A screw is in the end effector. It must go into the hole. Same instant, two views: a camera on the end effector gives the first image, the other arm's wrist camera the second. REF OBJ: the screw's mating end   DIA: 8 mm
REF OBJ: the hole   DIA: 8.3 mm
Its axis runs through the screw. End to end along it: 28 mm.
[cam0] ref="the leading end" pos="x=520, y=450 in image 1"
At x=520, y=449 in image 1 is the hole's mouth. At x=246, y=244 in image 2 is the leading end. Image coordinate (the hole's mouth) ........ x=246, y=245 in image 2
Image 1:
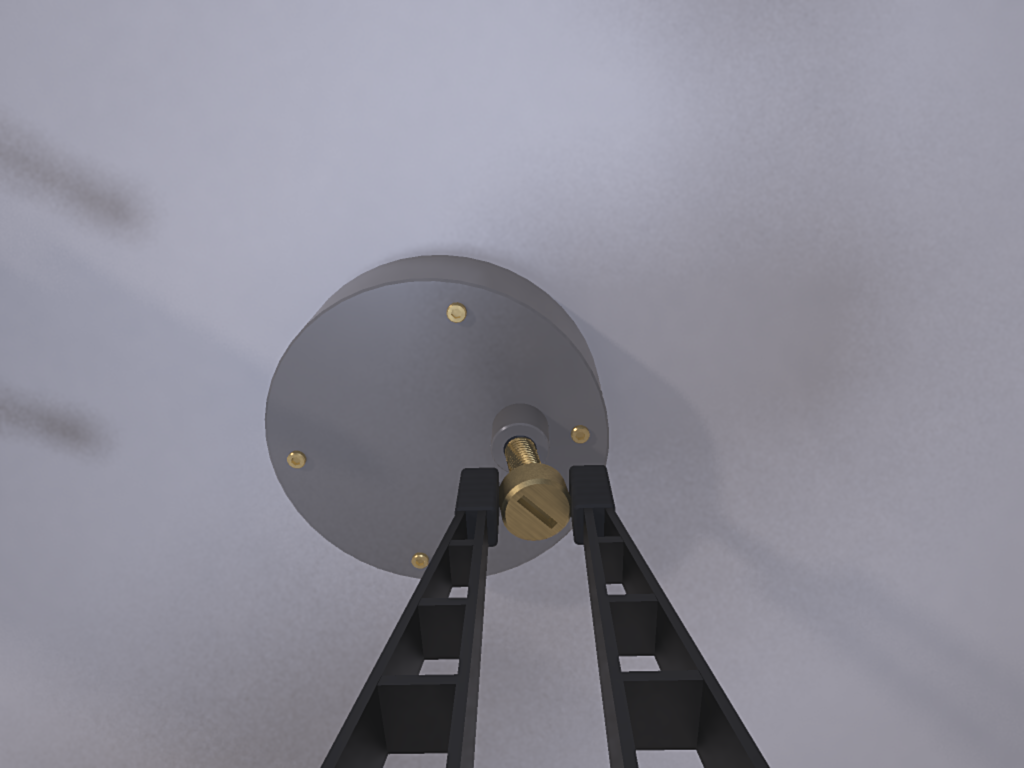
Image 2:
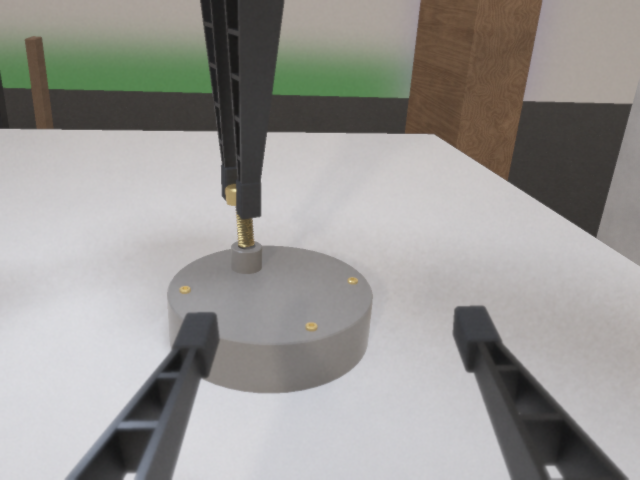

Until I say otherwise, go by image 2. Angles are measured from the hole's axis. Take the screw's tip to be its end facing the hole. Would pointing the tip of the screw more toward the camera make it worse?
Yes
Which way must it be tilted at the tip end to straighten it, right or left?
left
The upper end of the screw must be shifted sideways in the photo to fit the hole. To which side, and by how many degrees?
Right, 5°
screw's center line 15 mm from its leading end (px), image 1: x=528, y=481
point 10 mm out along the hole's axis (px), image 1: x=519, y=471
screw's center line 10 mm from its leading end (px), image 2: x=244, y=224
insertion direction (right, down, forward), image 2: [-0.06, 0.92, 0.40]
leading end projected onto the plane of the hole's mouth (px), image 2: x=246, y=245
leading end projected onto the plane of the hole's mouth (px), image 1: x=520, y=449
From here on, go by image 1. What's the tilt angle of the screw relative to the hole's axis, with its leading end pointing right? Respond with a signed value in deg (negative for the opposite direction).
-8
